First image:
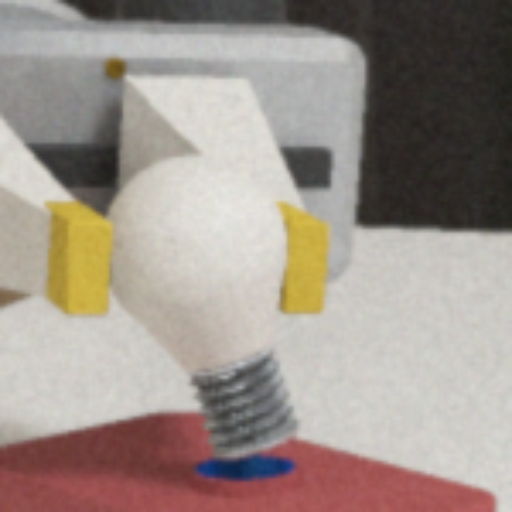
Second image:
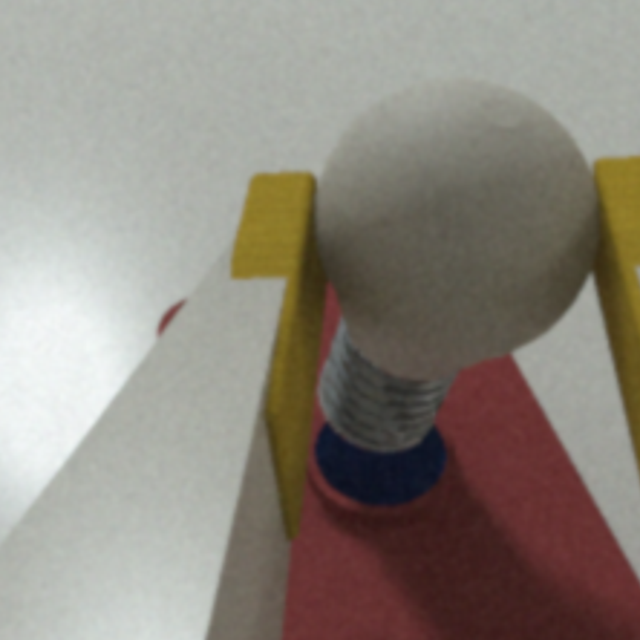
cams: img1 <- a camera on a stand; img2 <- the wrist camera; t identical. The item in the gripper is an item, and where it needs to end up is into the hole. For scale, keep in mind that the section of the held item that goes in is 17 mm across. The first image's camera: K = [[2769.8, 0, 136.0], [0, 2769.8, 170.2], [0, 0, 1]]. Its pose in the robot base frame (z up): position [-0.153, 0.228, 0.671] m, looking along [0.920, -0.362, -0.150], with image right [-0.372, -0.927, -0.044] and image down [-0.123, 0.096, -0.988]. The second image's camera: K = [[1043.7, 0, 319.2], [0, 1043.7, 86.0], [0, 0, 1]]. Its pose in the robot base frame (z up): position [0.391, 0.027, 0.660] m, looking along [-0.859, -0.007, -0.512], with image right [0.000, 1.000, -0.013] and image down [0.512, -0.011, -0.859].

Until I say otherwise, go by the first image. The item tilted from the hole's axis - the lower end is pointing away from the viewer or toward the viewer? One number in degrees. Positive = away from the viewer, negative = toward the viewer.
-1

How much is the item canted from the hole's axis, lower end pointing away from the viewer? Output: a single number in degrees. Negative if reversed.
-1

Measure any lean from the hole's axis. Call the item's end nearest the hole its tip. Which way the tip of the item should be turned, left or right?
It should be turned to the left.

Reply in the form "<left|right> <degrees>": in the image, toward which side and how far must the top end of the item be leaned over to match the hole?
right 15

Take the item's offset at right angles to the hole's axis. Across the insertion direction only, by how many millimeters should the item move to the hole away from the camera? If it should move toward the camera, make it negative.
+3.3 mm

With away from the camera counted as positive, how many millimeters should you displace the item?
3.3 mm
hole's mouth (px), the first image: (245, 467)
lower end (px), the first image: (256, 443)
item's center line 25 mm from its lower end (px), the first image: (214, 312)
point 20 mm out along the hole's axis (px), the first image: (241, 359)
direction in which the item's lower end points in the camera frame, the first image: [0.31, 0.94, 0.12]
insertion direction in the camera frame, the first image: [0.04, 0.99, 0.15]
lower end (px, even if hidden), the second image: (374, 401)
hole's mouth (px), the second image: (380, 450)
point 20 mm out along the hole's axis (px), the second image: (382, 344)
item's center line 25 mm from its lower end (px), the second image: (425, 284)
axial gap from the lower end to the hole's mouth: 5.2 mm
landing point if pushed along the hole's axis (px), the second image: (374, 427)
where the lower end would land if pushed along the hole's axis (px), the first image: (257, 471)

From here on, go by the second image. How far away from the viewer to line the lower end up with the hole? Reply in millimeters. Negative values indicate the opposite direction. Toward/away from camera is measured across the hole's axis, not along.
-3.8

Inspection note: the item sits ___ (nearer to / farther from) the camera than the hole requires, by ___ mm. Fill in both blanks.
Farther from, 3.8 mm

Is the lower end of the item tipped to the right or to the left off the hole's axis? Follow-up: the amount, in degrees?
14 deg left

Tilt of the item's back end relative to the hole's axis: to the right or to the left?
right
